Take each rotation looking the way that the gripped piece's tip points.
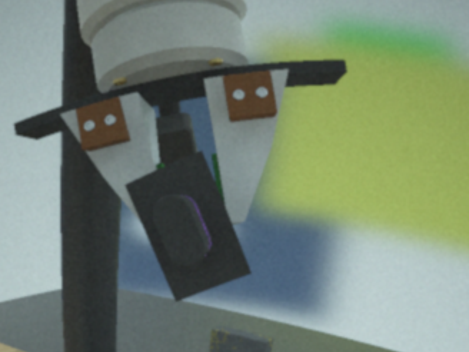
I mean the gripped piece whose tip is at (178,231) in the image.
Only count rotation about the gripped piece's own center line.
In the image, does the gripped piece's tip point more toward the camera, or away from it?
Toward

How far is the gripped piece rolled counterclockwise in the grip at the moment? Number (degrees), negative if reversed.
-13
